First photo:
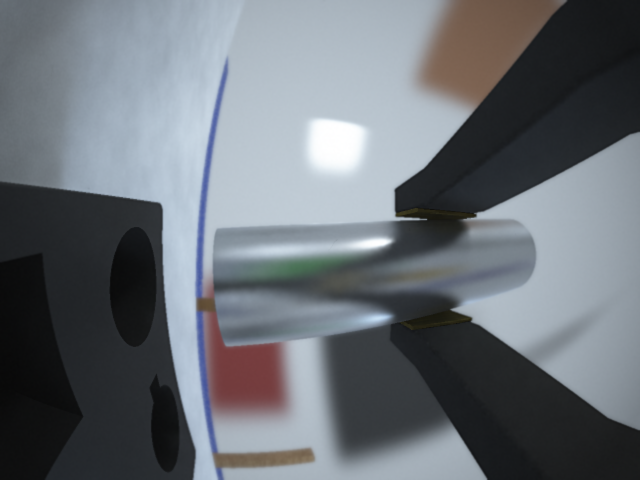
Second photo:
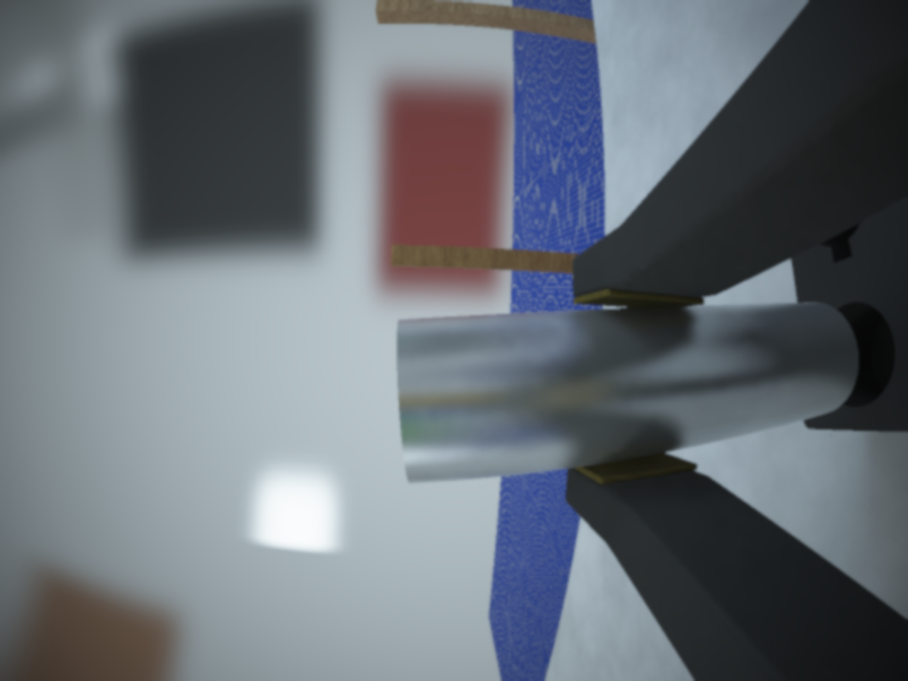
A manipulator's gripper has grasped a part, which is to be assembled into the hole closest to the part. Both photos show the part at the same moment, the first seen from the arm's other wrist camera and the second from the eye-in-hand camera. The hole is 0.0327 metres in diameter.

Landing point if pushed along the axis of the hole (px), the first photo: (135, 283)
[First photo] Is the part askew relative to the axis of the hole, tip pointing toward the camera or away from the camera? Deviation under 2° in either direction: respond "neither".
neither
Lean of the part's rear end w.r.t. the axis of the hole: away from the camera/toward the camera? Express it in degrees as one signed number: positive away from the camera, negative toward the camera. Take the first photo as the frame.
-1.0
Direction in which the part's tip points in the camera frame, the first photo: [-0.96, 0.06, -0.26]
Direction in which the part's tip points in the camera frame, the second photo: [1.00, -0.06, 0.07]
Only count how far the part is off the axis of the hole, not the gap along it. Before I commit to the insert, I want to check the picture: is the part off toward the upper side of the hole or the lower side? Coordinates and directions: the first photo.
It's off toward the upper side in the picture.
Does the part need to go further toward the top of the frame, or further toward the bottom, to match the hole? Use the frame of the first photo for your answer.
Further toward the bottom
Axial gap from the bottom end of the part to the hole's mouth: 25 mm
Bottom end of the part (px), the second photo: (816, 358)
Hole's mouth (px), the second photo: (854, 354)
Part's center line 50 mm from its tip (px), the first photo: (395, 271)
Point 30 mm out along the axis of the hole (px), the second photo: (802, 354)
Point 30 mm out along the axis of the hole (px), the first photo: (242, 291)
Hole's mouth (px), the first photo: (137, 287)
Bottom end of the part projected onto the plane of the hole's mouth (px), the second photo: (857, 358)
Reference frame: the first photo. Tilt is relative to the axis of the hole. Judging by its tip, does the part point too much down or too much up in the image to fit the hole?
down
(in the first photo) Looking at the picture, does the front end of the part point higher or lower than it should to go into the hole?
lower
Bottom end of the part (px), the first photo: (222, 287)
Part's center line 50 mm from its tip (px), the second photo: (681, 377)
